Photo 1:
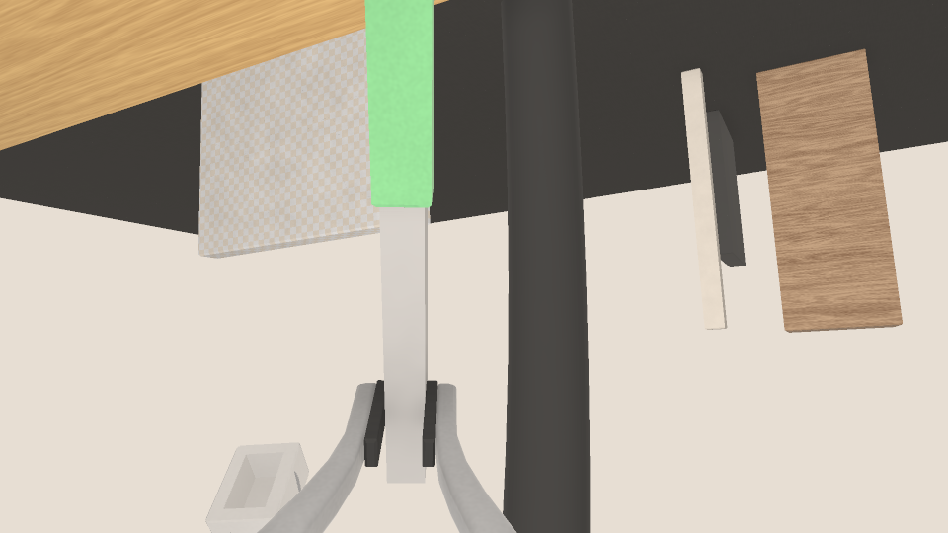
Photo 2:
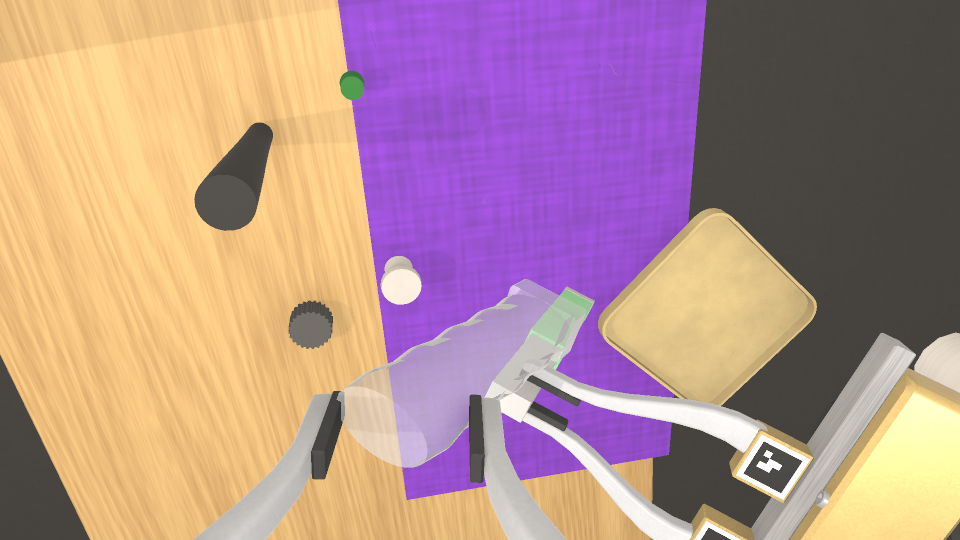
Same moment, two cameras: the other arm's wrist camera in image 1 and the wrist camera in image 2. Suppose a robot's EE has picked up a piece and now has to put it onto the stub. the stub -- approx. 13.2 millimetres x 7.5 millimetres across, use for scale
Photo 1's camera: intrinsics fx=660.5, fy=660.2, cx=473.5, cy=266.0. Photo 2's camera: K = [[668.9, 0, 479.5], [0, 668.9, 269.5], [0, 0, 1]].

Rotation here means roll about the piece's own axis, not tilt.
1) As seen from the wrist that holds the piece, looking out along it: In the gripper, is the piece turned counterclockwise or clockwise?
clockwise
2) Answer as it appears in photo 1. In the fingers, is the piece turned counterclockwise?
yes
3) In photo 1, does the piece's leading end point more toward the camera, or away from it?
toward
